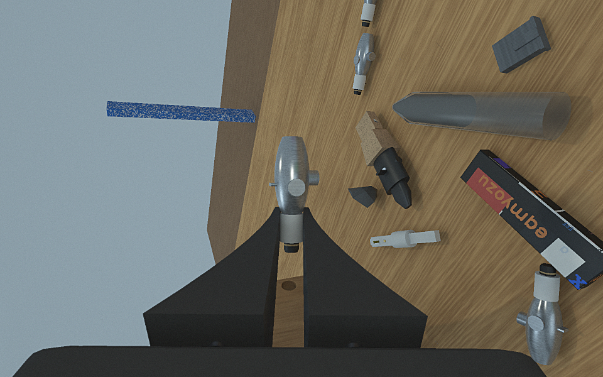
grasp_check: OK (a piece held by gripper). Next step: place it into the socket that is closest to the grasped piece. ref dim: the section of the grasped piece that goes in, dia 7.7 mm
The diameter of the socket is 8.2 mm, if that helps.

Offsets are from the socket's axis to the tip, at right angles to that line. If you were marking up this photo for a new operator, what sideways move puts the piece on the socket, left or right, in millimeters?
Left, 1.1 mm
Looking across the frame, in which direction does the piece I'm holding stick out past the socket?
To the right.
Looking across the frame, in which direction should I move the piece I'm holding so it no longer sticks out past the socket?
To the left.
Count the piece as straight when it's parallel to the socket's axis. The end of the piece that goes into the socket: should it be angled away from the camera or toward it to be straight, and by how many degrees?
Away from the camera, 21.9°
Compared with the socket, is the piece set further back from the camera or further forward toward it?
Further forward
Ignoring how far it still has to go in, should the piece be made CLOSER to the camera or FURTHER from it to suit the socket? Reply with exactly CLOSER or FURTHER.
FURTHER
